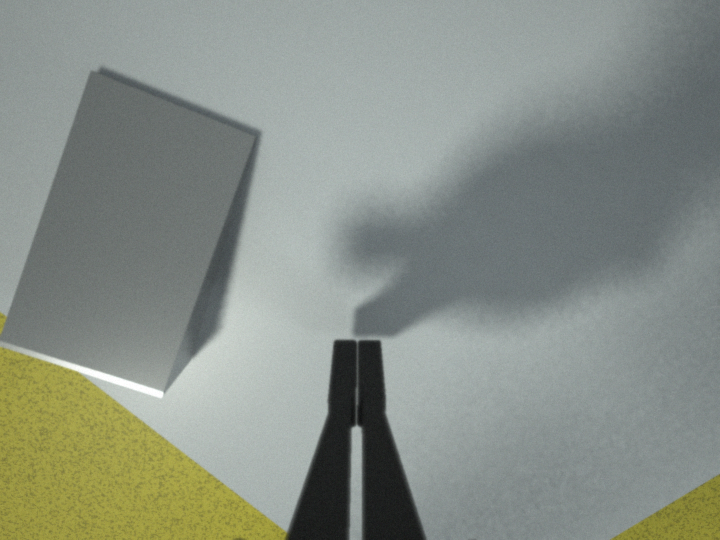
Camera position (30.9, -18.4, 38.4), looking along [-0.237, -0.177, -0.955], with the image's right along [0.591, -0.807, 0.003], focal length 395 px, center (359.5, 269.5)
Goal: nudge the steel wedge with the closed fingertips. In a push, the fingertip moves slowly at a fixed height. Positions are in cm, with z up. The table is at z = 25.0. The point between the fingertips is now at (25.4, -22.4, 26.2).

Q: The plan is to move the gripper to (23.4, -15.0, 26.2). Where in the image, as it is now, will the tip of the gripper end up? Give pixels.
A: (136, 278)

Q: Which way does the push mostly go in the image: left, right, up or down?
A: left

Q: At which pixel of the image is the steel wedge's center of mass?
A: (129, 267)

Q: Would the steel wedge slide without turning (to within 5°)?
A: Yes.

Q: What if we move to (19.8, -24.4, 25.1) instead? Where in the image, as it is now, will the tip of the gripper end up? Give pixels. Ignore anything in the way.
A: (316, 463)
